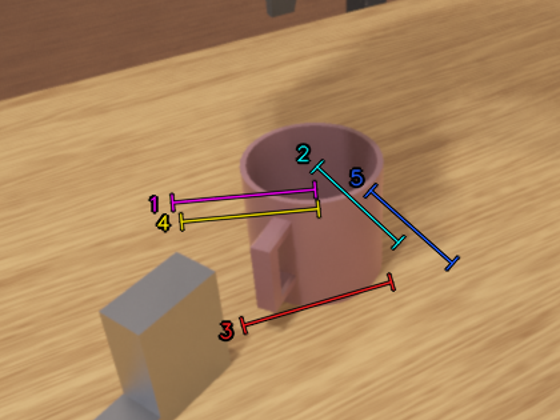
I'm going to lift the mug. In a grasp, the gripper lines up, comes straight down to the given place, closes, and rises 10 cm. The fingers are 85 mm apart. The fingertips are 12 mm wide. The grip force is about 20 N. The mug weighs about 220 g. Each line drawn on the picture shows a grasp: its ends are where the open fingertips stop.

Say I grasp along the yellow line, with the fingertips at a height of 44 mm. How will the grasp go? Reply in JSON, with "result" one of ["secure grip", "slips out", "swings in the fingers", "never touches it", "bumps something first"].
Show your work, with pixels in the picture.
Open fingertips: [181, 221] and [318, 208]
Way in: clear.
The fingers overlap it by 36 mm from their tips.
Width at the pads: 4 mm
Once gripped, the pads press on it about 5° from head-on.
Weight: about 220 g
Center of mass: [311, 226], 38 mm horizontally from the middle of where it's gripped
The pads can hold that.
Answer: {"result": "secure grip"}
